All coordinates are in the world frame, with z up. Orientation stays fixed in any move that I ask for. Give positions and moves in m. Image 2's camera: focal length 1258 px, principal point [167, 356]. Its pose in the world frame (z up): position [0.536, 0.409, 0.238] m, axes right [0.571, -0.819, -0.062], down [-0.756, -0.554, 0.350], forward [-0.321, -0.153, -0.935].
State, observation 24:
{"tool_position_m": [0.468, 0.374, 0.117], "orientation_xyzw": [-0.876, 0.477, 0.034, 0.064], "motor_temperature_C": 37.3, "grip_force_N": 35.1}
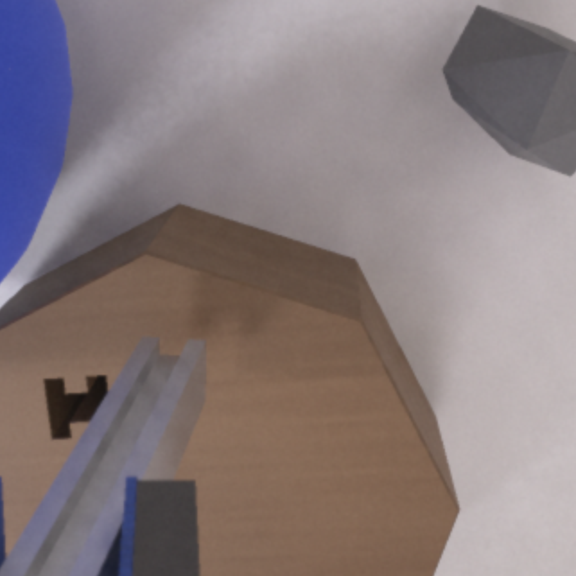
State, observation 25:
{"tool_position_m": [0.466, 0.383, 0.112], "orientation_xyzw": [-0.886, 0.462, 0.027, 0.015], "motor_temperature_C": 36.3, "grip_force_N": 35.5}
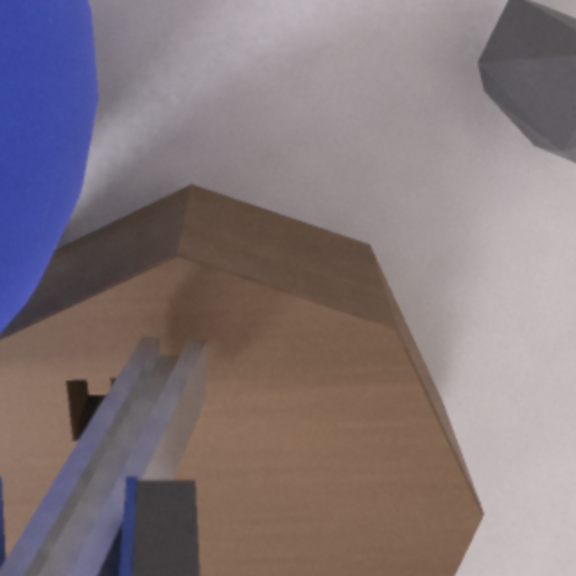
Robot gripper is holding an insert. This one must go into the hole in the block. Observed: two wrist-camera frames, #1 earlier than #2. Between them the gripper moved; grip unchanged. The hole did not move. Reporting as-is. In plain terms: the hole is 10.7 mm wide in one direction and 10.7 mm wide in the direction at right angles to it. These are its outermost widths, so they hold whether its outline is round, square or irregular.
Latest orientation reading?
[-0.886, 0.462, 0.027, 0.015]

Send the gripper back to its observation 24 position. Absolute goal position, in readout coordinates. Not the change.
[0.468, 0.374, 0.117]

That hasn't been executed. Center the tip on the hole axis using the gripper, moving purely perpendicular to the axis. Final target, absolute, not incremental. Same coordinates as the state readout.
[0.451, 0.387, 0.112]

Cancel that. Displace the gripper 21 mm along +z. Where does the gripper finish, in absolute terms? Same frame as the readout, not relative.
[0.466, 0.383, 0.133]
